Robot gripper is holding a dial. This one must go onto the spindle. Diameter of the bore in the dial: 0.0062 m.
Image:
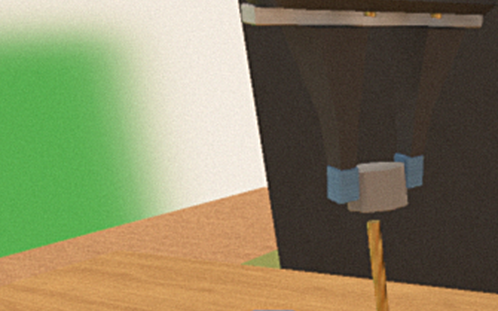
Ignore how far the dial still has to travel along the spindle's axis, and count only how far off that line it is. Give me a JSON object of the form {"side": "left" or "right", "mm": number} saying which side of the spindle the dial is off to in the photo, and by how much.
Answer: {"side": "right", "mm": 3.1}
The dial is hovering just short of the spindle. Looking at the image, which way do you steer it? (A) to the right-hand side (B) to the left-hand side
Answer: B
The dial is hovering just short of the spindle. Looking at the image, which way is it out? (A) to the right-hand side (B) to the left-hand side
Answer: A
